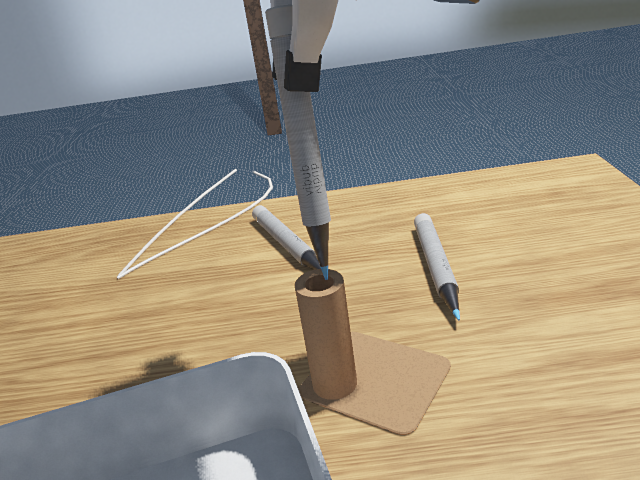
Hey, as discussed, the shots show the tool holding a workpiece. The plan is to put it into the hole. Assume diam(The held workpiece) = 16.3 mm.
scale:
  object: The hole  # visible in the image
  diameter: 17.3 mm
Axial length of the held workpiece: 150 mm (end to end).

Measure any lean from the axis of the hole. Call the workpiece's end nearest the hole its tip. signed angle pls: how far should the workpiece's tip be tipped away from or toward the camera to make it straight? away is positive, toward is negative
+13°
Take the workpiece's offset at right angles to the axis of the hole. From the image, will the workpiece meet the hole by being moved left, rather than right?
Yes
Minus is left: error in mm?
4.6 mm
